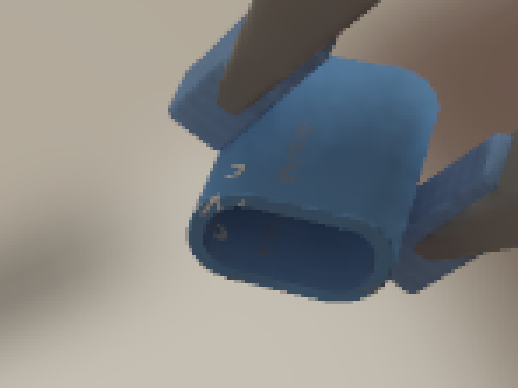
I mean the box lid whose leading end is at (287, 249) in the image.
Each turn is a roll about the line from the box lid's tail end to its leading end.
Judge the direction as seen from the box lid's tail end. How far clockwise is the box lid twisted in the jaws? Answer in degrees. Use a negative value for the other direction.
+30

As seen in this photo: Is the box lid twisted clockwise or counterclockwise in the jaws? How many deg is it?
30° counterclockwise
